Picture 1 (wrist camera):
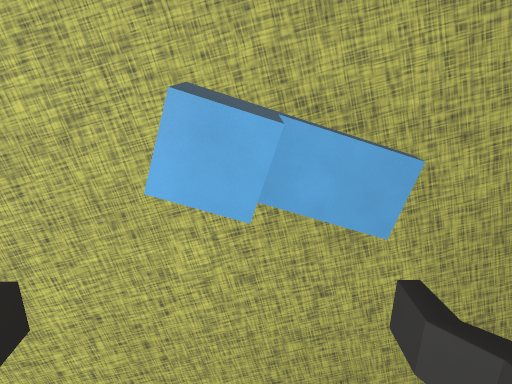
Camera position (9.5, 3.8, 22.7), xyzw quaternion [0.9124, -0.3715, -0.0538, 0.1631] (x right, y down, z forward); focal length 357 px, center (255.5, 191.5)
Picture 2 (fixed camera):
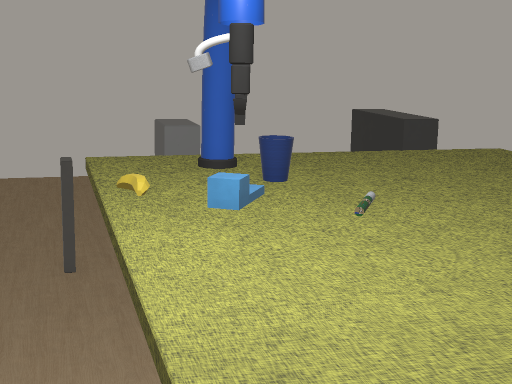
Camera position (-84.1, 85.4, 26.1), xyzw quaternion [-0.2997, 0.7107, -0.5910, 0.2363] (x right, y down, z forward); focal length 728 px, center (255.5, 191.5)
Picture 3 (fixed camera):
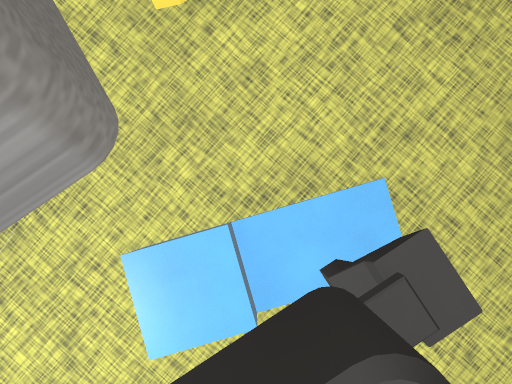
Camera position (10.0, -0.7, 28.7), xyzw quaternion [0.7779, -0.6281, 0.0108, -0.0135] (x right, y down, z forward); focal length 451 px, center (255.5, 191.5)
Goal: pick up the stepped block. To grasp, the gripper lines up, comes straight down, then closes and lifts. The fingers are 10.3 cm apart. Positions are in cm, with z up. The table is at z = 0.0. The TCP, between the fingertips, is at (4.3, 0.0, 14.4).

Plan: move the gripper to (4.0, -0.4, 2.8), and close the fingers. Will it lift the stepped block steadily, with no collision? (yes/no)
yes
